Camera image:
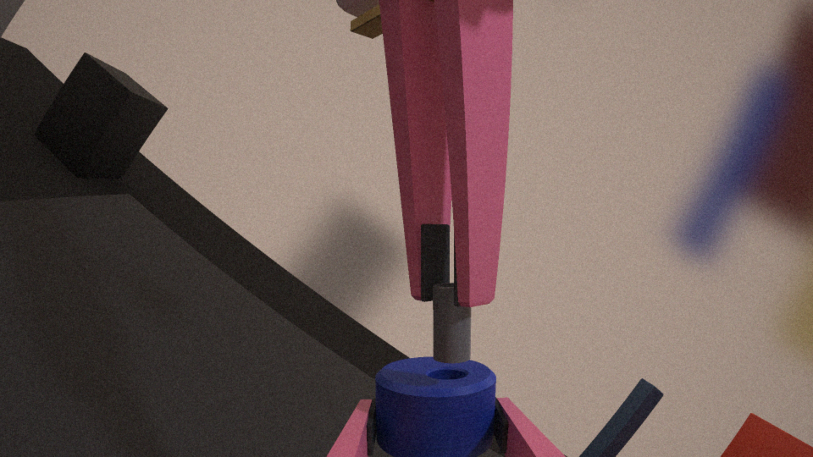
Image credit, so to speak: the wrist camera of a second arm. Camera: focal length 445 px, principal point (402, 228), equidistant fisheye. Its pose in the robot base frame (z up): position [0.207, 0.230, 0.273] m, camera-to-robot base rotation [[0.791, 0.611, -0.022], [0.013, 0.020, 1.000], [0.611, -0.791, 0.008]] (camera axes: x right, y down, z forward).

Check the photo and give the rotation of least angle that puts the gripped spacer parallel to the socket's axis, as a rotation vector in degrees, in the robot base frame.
[-1, 1, -1]
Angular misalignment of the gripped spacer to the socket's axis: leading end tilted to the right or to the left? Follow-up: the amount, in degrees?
0 degrees
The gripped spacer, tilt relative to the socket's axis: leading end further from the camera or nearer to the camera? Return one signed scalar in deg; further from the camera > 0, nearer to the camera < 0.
+1
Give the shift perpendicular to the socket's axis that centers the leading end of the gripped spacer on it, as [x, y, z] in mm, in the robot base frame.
[-0.2, 13.8, -0.1]
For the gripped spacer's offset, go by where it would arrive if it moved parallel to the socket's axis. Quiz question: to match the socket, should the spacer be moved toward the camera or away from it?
Away from it
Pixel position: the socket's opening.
(447, 373)
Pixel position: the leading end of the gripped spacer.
(451, 357)
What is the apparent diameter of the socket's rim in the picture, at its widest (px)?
39
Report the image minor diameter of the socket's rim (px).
11
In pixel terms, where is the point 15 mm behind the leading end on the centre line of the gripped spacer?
(452, 314)
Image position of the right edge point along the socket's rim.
(466, 373)
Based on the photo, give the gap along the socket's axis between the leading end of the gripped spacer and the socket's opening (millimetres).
9.8
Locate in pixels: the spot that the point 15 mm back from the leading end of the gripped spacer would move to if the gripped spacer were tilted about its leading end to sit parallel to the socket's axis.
(452, 314)
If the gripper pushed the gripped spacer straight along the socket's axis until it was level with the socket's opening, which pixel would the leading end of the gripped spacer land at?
(451, 384)
